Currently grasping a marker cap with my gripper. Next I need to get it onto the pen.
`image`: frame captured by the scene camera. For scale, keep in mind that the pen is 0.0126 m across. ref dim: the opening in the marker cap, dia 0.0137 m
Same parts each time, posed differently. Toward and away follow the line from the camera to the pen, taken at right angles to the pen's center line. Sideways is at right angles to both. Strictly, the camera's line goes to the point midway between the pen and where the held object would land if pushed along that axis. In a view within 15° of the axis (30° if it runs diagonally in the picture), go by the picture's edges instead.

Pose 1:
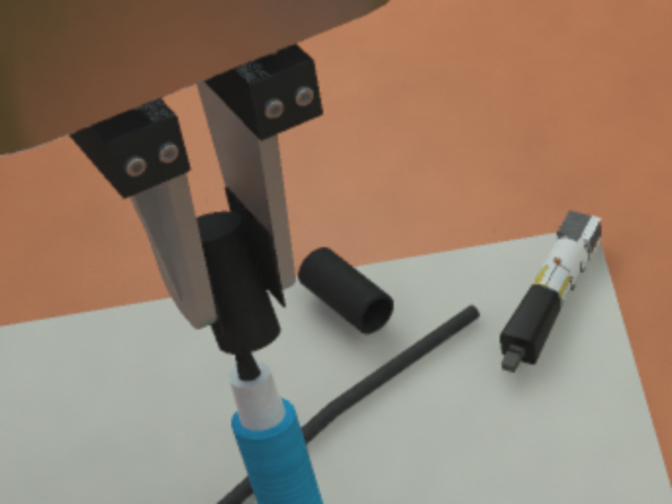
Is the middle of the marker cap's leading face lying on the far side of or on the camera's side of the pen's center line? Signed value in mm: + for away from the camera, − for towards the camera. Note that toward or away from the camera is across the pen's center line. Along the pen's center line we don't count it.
-1.7
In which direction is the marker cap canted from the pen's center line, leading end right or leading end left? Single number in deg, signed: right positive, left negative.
3
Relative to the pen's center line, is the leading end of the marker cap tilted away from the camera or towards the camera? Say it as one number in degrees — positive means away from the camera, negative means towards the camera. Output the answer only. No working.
-9

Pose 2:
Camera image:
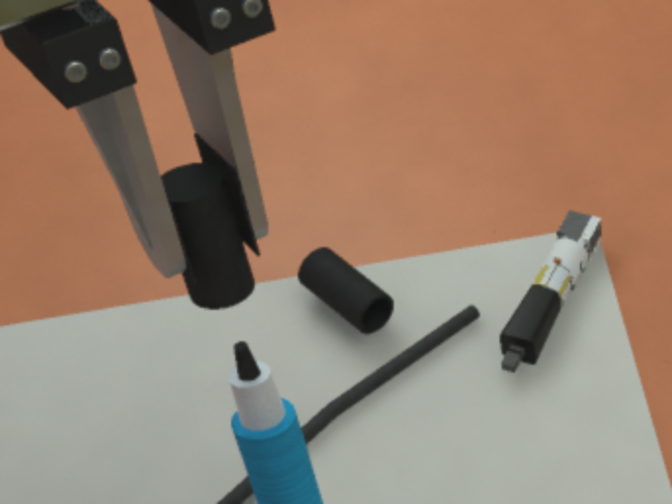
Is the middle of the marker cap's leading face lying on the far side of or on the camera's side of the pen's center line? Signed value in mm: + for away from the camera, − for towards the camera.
0.0
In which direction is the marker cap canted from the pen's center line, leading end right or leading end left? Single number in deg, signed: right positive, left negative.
0
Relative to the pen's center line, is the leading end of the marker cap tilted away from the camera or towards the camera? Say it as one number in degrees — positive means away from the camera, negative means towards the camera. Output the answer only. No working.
0

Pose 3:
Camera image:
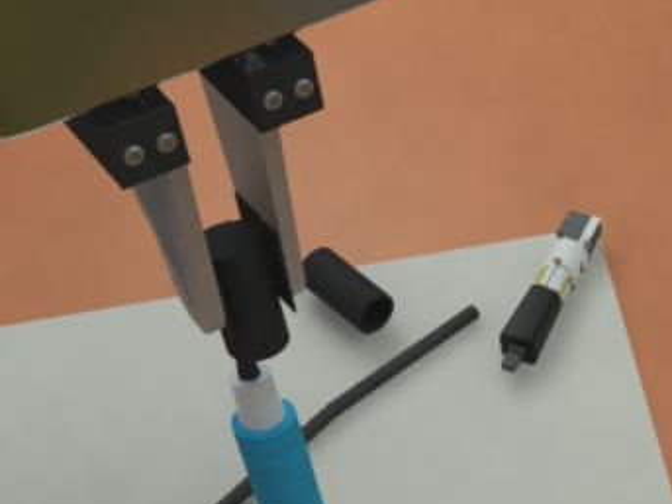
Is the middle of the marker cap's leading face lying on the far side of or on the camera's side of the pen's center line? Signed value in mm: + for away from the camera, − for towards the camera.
-2.5
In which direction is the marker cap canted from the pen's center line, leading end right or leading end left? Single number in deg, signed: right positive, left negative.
0
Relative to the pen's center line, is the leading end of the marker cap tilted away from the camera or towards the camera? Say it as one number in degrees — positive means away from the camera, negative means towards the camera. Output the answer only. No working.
0
